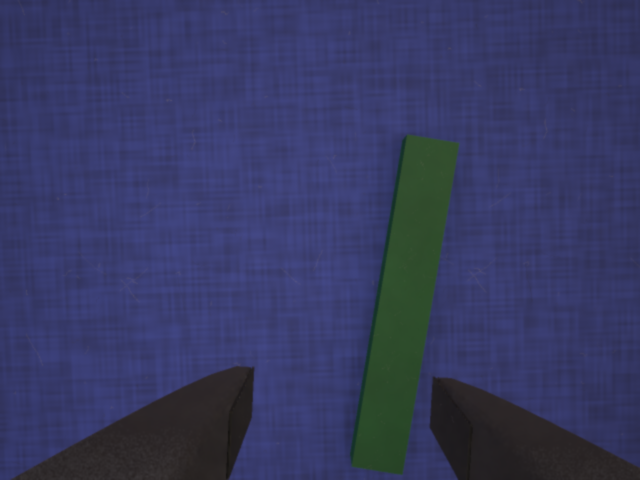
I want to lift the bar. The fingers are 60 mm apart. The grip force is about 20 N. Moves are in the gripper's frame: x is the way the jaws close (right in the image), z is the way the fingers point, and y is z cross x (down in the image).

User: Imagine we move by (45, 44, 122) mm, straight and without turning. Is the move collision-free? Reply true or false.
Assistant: true
